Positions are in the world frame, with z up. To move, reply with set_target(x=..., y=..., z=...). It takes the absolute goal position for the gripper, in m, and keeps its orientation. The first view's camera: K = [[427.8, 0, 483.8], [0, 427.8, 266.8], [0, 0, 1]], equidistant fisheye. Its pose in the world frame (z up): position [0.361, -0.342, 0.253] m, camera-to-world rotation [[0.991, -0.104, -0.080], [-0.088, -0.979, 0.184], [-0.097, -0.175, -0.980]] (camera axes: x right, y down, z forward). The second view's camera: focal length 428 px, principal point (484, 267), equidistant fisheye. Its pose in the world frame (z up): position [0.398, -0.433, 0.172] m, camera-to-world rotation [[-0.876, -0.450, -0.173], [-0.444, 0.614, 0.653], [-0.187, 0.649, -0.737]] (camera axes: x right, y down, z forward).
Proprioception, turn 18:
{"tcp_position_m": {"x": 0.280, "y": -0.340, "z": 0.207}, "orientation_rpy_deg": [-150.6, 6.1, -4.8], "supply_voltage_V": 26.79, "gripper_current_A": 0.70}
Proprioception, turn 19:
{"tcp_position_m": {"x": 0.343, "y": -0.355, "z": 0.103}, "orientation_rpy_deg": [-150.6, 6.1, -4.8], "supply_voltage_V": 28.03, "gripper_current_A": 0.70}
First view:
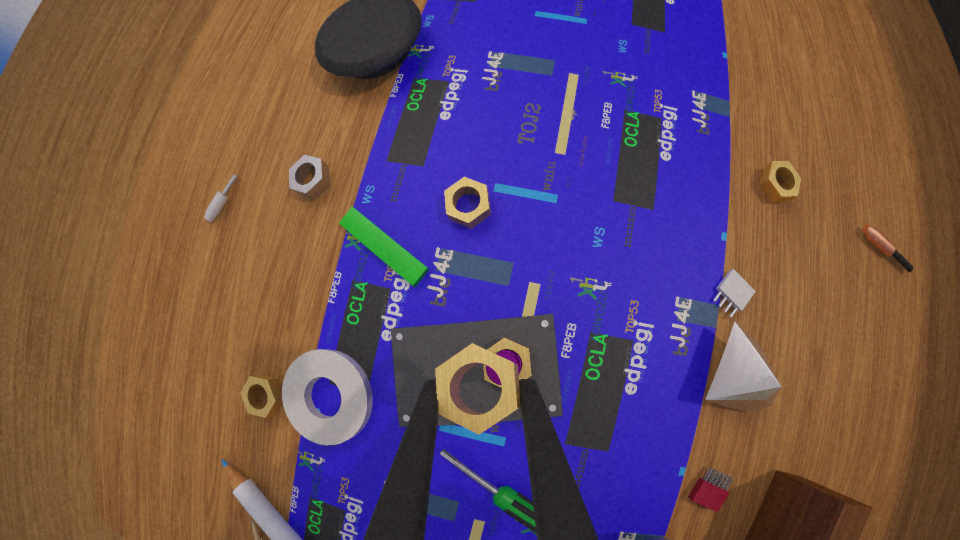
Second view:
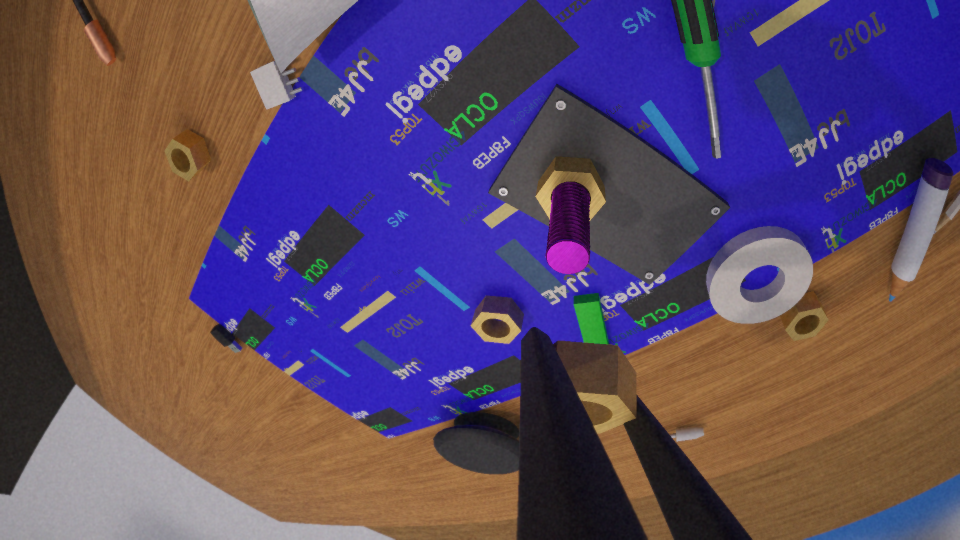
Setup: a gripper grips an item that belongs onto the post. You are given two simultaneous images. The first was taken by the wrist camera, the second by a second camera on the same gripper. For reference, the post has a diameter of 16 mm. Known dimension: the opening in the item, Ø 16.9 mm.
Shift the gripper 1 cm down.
set_target(x=0.343, y=-0.355, z=0.093)

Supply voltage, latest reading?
28.03 V

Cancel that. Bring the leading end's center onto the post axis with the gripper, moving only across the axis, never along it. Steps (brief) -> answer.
Now at {"x": 0.343, "y": -0.355, "z": 0.103}
Move by {"x": 0.005, "y": 0.004, "z": 0.000}
x: 0.343 + 0.005 = 0.348
y: -0.355 + 0.004 = -0.351
z: 0.103 + 0.000 = 0.103
So: set_target(x=0.348, y=-0.351, z=0.103)

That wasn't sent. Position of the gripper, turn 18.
{"x": 0.280, "y": -0.340, "z": 0.207}
